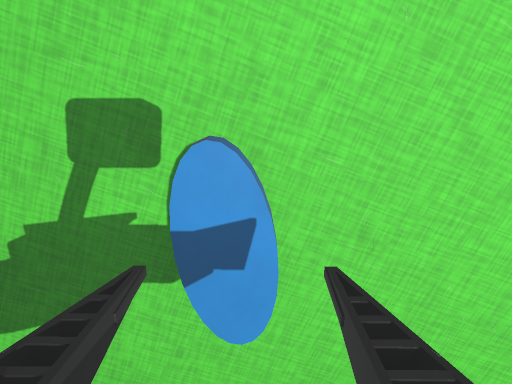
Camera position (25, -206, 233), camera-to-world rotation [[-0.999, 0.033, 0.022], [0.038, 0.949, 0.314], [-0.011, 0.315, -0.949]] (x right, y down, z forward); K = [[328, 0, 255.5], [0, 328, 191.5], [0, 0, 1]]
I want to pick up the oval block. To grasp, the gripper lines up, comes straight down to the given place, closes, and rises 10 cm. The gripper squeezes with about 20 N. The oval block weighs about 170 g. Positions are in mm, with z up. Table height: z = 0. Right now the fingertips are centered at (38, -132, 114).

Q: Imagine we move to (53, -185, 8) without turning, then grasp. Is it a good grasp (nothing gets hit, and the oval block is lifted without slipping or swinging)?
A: No.

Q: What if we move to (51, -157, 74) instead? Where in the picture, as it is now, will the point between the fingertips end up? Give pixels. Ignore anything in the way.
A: (212, 186)

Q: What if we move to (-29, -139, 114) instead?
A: (399, 251)

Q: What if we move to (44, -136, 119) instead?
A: (217, 271)

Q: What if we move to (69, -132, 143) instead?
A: (134, 320)

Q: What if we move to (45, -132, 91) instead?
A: (224, 245)

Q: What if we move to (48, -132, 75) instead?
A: (220, 231)

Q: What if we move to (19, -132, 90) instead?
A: (277, 242)
